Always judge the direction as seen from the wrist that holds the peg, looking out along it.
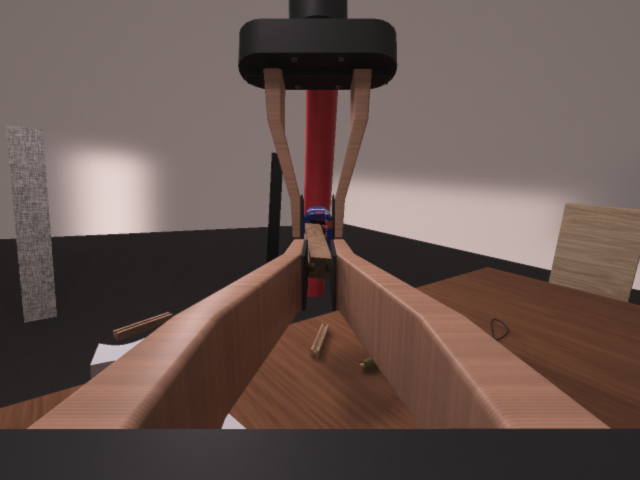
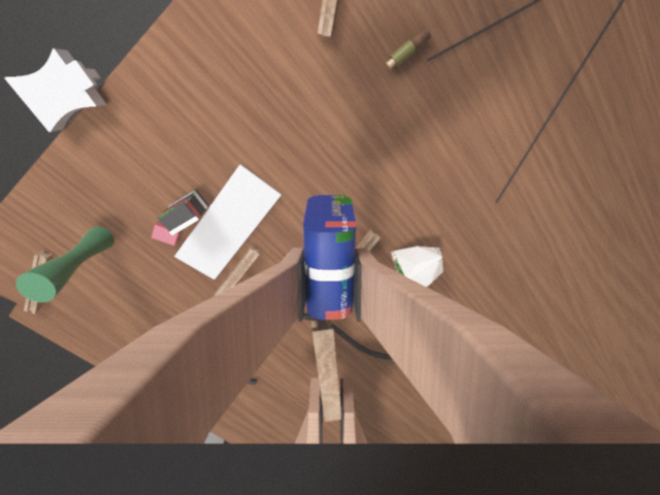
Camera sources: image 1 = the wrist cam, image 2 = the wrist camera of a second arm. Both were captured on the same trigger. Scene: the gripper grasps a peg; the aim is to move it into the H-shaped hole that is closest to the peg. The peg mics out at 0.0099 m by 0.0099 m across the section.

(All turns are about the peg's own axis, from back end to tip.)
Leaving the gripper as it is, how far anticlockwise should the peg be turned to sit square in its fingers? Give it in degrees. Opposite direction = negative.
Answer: 6.3
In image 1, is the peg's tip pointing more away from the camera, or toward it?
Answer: away
